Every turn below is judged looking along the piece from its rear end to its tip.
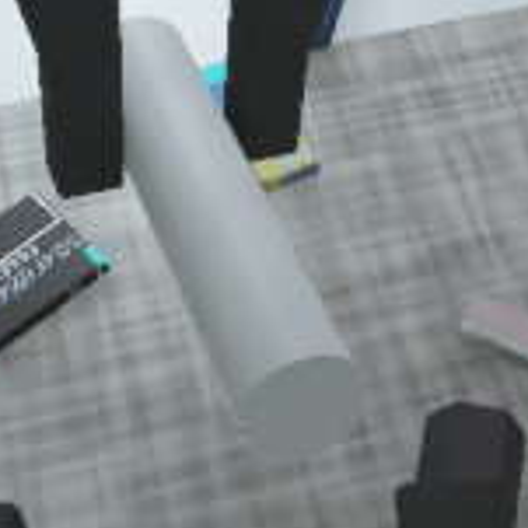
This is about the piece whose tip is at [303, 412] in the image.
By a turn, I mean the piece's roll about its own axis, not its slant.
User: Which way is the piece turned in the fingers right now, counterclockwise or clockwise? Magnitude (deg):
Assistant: Clockwise, 14.8°
